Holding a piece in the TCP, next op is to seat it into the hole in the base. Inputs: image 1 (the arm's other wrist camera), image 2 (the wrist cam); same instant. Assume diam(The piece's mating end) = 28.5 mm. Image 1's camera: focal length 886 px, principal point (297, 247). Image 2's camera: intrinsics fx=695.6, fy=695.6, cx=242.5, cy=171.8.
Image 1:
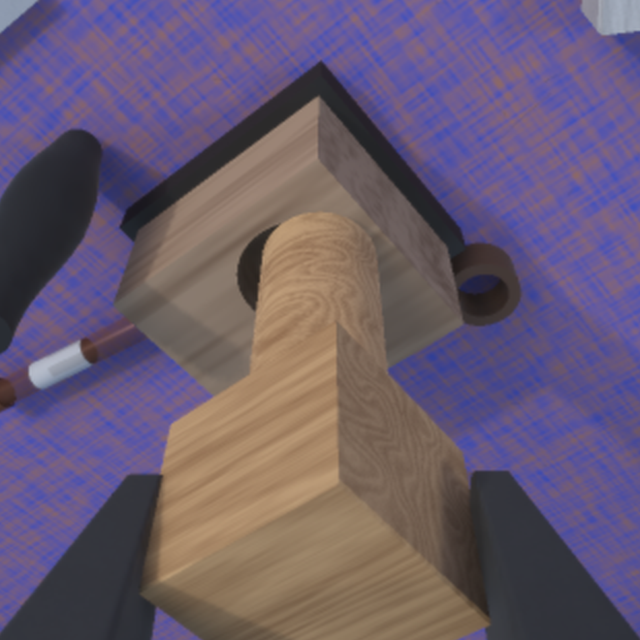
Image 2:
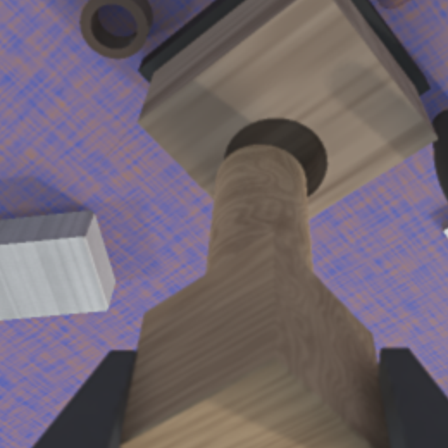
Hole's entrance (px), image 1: (301, 277)
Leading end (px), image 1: (319, 262)
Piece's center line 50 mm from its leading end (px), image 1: (318, 395)
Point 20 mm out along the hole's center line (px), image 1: (299, 324)
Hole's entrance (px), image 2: (275, 164)
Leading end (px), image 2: (260, 183)
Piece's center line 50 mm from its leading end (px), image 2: (259, 289)
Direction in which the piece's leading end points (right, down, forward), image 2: [0.03, -0.53, 0.85]
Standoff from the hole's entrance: 2 mm
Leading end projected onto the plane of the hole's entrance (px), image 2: (260, 180)
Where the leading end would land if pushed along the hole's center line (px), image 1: (319, 257)
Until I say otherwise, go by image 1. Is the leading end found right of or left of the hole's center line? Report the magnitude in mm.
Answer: Right, 5 mm
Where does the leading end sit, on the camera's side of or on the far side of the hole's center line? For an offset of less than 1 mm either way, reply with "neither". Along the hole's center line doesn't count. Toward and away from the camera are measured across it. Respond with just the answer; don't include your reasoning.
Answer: Camera's side
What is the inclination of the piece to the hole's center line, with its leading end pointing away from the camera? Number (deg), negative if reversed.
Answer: 1
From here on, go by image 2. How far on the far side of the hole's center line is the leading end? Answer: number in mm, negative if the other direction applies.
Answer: 6
